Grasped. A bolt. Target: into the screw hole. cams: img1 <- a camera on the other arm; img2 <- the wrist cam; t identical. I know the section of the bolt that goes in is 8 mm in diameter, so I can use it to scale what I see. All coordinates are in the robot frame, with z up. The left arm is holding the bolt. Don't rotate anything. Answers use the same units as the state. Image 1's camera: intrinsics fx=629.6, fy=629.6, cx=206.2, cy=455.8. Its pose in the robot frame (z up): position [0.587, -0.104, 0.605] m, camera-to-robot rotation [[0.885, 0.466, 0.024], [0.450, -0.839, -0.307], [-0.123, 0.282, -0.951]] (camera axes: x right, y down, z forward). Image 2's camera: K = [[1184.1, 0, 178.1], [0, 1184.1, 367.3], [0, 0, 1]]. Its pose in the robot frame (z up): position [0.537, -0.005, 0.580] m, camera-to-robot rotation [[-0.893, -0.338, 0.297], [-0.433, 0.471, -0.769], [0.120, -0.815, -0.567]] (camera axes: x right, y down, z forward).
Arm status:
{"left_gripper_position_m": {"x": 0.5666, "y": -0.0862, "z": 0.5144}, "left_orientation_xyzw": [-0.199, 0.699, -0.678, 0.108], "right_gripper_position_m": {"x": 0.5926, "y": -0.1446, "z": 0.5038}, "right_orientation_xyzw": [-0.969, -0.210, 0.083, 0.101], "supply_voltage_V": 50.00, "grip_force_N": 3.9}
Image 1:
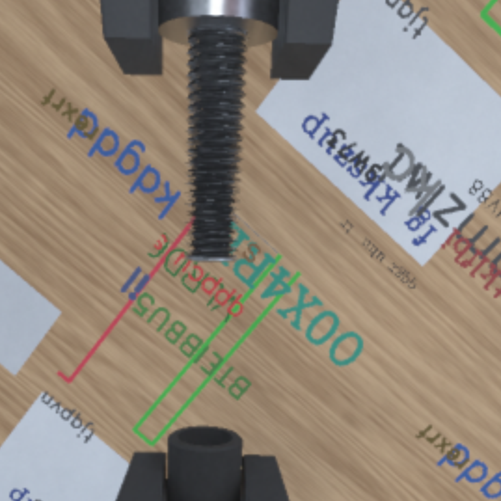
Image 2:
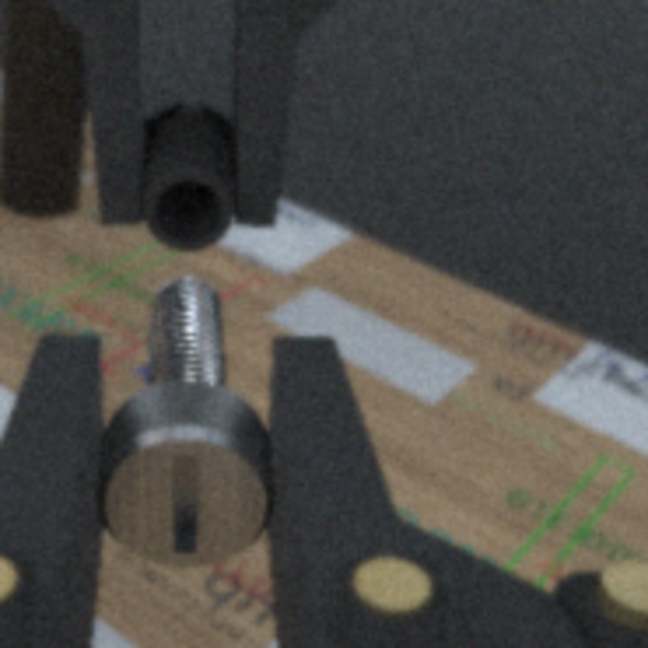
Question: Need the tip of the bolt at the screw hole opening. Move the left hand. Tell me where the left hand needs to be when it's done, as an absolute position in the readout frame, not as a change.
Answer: {"x": 0.5776, "y": -0.1103, "z": 0.5125}
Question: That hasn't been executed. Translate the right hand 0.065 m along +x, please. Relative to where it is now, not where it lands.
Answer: {"x": 0.0650, "y": 0.0000, "z": 0.0000}
